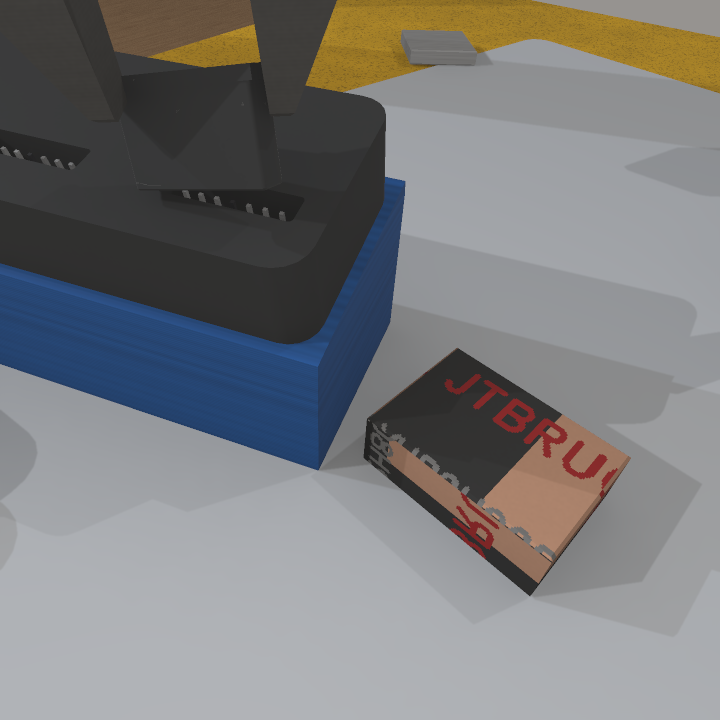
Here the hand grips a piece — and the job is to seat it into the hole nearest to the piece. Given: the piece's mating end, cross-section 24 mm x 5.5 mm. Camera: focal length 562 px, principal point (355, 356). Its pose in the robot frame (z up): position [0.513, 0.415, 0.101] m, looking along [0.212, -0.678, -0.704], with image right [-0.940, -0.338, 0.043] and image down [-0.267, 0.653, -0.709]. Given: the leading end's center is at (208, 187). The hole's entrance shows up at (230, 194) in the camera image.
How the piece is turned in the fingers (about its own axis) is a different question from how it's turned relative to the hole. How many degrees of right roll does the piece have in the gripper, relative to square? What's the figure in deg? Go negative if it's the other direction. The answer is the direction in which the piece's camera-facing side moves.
-23
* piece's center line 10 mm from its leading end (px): (194, 118)
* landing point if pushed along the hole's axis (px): (213, 205)

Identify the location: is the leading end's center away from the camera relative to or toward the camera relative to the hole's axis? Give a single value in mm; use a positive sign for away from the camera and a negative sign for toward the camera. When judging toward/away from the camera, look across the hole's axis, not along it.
-2

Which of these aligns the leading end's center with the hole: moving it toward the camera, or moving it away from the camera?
away

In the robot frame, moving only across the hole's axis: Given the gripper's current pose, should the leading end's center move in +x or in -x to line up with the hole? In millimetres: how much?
-x, 1 mm

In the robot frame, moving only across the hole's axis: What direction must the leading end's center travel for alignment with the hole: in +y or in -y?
-y
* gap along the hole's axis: 4 mm

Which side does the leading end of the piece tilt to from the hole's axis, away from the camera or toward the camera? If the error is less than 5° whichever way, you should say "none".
toward

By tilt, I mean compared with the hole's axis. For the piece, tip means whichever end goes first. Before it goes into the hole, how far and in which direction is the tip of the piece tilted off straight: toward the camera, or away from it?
28° toward the camera

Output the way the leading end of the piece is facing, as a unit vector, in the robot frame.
[-0.22, 0.24, -0.95]

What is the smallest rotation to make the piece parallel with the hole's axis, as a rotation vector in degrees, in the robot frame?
[-25, -13, 3]

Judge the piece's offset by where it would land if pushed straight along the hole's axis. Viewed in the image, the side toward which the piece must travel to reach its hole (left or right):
Right

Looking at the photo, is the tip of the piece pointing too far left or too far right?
It's pointing too far left.

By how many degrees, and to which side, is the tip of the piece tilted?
5° to the left

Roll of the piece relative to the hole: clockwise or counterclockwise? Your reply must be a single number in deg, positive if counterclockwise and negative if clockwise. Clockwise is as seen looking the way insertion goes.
-1

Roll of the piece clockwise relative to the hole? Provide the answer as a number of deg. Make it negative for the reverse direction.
1
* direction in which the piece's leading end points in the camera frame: [0.08, 0.88, 0.46]
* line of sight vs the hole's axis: 52°
